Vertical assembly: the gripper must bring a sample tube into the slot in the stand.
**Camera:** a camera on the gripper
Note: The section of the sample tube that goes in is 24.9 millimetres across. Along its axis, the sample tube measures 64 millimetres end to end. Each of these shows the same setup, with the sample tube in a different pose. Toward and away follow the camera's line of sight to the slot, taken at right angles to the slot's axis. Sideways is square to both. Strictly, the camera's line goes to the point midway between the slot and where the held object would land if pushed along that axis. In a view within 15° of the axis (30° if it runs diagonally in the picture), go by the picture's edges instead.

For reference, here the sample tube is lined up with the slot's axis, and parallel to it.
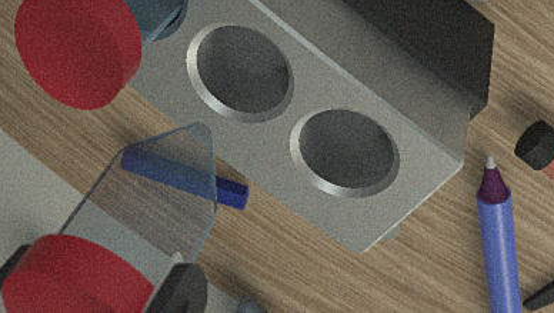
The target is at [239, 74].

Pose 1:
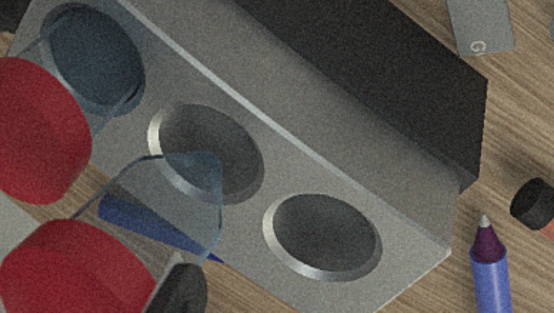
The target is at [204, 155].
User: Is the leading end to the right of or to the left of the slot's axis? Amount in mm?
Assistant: right, 2.0 mm

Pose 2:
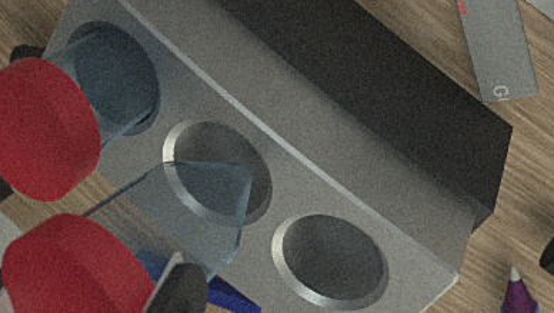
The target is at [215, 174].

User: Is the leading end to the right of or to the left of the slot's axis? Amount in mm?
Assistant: right, 4.5 mm

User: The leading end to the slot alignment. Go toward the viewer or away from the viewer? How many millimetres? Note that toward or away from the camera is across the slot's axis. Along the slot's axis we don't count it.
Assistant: away, 9.6 mm

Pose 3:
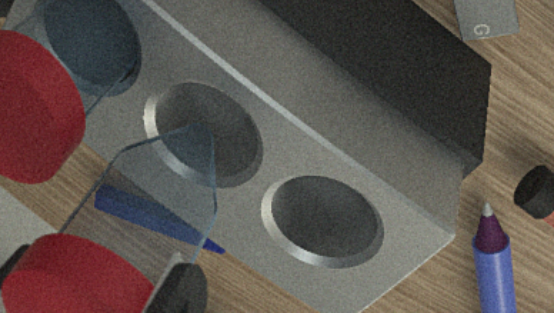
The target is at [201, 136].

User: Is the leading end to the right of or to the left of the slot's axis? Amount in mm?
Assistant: left, 0.5 mm

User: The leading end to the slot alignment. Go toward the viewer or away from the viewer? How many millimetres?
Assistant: away, 0.5 mm

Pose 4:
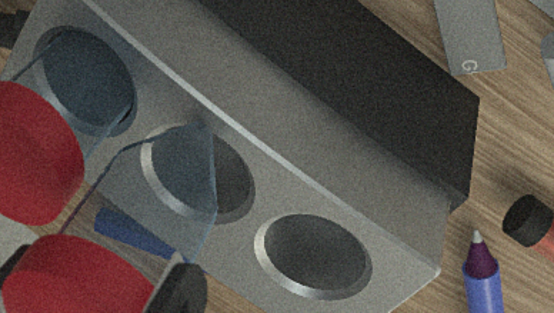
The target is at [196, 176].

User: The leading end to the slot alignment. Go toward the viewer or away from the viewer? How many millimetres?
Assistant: away, 13.0 mm

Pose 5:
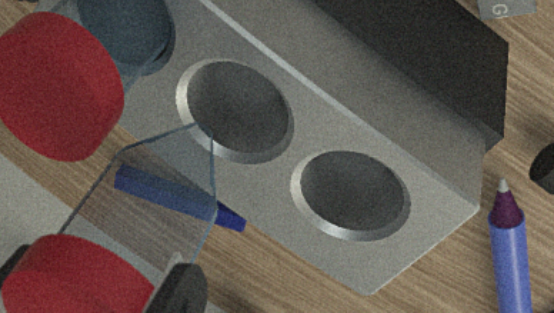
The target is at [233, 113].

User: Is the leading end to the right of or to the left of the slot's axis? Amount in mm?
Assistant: left, 4.3 mm

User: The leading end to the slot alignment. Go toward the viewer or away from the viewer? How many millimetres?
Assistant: toward, 3.2 mm

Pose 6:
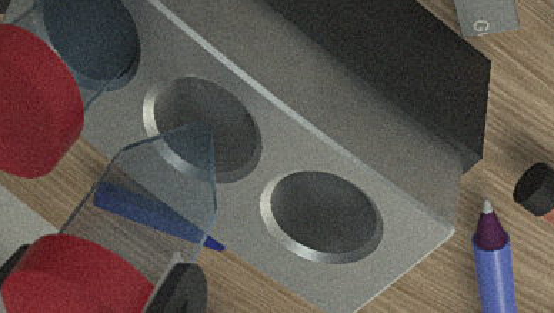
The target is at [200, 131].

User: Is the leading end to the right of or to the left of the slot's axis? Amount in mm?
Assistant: right, 0.2 mm

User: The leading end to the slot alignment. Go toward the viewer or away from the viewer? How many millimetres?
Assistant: toward, 0.2 mm

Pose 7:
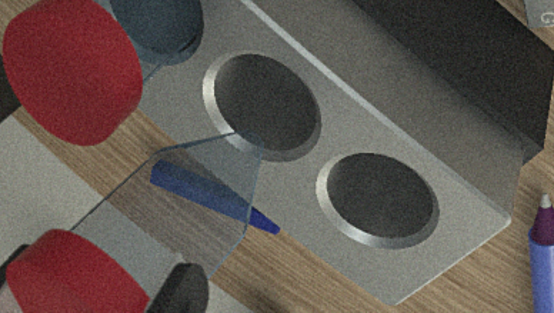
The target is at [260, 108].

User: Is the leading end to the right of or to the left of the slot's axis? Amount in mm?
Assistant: right, 2.9 mm

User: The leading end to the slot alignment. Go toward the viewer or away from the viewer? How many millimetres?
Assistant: toward, 2.3 mm
